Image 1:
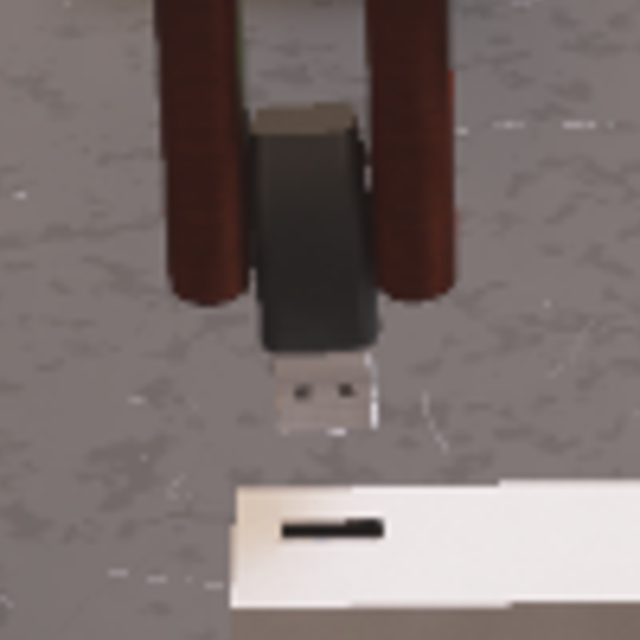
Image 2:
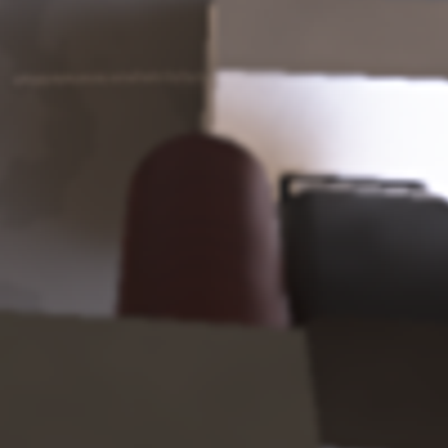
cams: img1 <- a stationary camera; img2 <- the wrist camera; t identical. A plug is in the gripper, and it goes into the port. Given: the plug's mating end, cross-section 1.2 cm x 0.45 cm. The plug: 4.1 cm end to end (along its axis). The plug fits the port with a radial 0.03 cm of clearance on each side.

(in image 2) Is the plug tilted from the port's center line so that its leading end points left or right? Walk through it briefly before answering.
Leading end at (365, 213)
30 mm back along its center line: (383, 331)
If it were straight, that would be at (401, 337)
The difference has a component of 15.9 px left
At about 15.58 px/mm, that's 15.9 / 15.58 = 1.0 mm
Its back end leans asin(1.0 / 30) = 2° that way, so its leading end points right
So: right
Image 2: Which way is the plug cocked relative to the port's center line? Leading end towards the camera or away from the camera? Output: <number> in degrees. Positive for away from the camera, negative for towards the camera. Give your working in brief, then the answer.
If it were straight, the plug would be seen about 16° from end-on
It's seen about 15° from end-on
Its back end leans 16 - 15 = 1° towards the camera, so its leading end points away from the camera
So: 1
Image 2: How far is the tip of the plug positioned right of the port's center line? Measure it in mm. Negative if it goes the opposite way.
1.0
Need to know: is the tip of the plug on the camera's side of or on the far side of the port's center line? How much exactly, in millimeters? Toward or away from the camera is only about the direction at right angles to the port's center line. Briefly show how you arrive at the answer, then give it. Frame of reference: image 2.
Image 2: leading end at (365, 213), port at (351, 205)
Image 1: leading end at (327, 423), port at (331, 530)
Let g be the gap along the axis, d the offset away from image 2's camera, and s the offset to the right in image 2
s ≈ 1.0 mm
In image 2 it looks 0.9 mm out along the axis: 0.27 g + 0.96 d - 0.01 s = 0.9
In image 1 it looks 13.1 mm out along the axis: 0.87 g - 0.47 d + 0.15 s = 13.1
Solving: g = 13.4 mm, d = -2.8 mm
So: 2.8 mm to the camera's side
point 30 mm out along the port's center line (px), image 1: (323, 314)
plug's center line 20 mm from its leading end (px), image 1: (315, 277)
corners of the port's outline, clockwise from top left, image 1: (281, 521), (382, 519), (382, 539), (280, 541)
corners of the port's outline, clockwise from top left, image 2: (278, 172), (428, 180), (422, 238), (274, 230)
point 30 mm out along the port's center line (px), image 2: (380, 317)
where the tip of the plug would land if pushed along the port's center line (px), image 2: (353, 170)
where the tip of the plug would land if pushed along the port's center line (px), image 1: (331, 518)
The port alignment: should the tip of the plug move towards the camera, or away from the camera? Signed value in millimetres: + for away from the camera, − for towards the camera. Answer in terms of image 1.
-3.0
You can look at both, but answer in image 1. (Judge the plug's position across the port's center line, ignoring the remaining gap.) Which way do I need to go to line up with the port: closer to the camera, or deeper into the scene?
Closer to the camera.
